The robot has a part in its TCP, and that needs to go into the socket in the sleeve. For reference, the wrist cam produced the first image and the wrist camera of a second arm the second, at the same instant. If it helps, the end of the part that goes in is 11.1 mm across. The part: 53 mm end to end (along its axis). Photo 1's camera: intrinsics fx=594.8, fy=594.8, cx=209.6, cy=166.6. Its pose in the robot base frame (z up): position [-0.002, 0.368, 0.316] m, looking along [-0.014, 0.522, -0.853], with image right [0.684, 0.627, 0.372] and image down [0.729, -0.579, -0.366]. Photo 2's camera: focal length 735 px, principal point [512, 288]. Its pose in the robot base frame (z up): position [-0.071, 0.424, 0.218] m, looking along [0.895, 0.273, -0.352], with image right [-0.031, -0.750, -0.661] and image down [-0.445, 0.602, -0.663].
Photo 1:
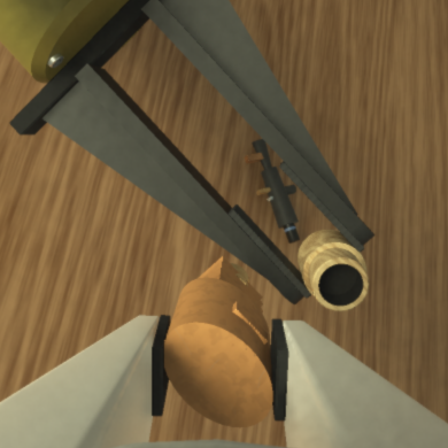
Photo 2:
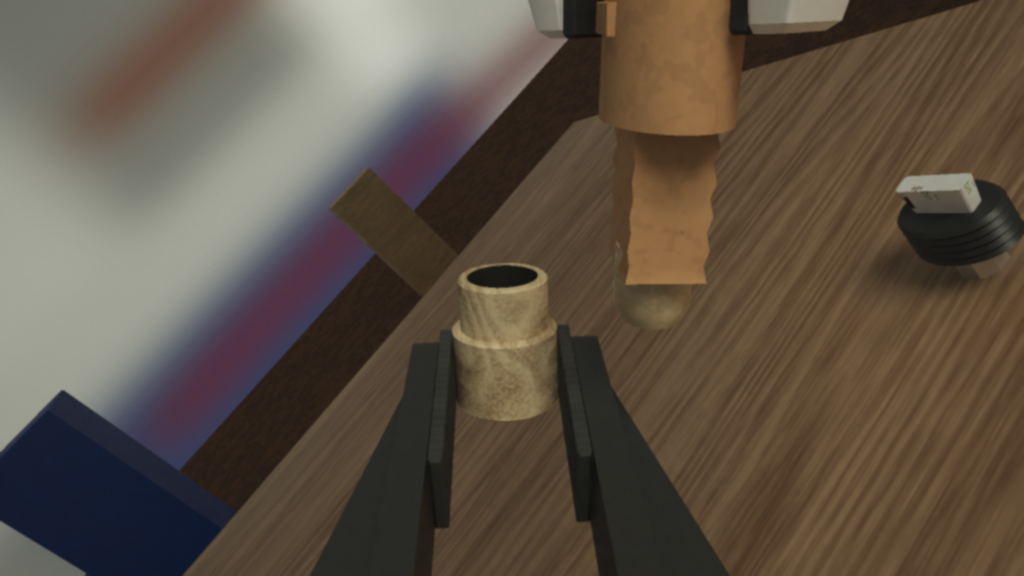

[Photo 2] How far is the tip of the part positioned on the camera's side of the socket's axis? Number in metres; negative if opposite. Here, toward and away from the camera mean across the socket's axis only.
0.021
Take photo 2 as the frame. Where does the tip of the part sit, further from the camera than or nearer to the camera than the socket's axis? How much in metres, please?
Nearer, 0.021 m
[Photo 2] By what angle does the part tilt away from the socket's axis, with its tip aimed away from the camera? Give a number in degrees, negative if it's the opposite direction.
2
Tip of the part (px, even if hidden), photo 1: [229, 278]
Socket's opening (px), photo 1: [340, 285]
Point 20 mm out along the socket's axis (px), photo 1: [355, 314]
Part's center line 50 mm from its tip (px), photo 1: [218, 368]
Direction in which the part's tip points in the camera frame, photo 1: [0.08, -0.17, 0.98]
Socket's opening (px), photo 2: [502, 276]
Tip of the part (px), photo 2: [649, 317]
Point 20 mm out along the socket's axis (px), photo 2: [497, 163]
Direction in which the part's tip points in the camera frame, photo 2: [0.00, 0.93, 0.36]
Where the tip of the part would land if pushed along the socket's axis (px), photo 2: [649, 319]
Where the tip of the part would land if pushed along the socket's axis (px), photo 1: [229, 278]
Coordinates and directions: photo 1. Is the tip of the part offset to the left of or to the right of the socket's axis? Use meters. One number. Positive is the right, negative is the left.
-0.030
